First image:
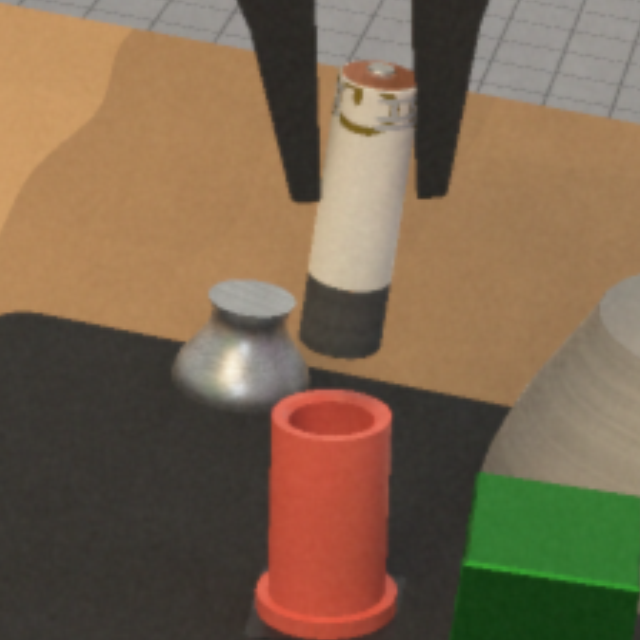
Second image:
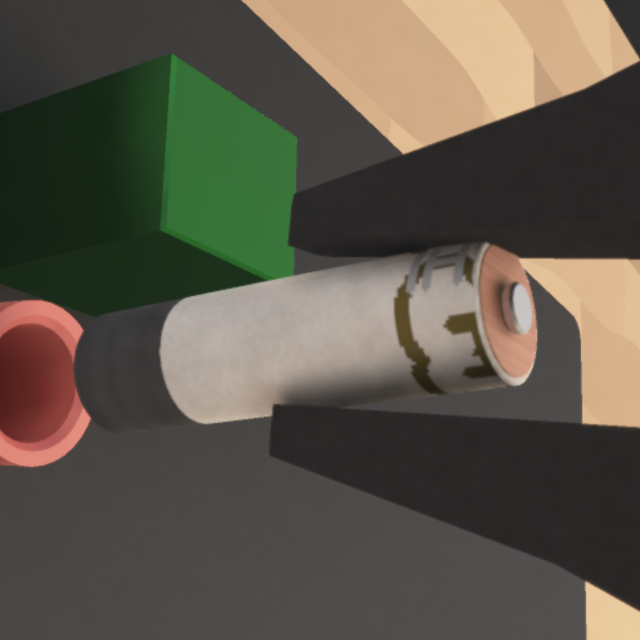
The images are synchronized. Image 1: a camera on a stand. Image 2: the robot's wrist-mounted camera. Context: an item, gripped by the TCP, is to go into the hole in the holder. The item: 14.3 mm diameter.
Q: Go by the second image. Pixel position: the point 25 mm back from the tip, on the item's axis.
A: (290, 345)
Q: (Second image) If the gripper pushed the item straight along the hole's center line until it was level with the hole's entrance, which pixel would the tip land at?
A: (36, 375)
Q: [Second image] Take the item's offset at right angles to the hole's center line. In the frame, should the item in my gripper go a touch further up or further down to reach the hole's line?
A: down
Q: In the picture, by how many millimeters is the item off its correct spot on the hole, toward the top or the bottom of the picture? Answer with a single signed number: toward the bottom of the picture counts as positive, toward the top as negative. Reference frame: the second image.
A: -1.0 mm
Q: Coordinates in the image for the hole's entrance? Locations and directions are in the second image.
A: (37, 382)
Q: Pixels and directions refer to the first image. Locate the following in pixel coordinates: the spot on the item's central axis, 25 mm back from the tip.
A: (359, 210)
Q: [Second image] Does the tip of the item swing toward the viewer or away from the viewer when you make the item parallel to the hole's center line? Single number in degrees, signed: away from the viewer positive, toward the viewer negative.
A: 2
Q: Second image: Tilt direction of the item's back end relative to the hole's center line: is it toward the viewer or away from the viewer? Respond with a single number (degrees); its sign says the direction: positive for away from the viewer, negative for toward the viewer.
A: 2
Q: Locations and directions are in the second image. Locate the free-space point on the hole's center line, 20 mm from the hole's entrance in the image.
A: (157, 381)
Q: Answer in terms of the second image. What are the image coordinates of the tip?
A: (115, 373)
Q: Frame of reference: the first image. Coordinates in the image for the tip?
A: (339, 342)
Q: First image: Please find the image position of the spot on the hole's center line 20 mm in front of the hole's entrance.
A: (334, 308)
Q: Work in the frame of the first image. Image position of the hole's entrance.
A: (331, 414)
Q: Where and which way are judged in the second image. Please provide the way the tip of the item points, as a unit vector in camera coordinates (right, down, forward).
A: [-0.84, 0.16, 0.52]
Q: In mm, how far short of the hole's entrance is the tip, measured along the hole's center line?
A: 13.6 mm
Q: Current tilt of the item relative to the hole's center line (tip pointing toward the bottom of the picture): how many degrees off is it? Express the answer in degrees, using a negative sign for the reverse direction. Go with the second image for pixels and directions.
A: 6
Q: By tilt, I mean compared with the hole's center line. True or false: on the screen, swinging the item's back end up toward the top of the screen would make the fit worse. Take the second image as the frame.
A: True
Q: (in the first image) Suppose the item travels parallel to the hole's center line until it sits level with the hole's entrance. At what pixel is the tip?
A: (337, 414)
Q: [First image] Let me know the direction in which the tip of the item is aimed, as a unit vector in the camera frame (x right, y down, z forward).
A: [-0.16, 0.93, 0.32]
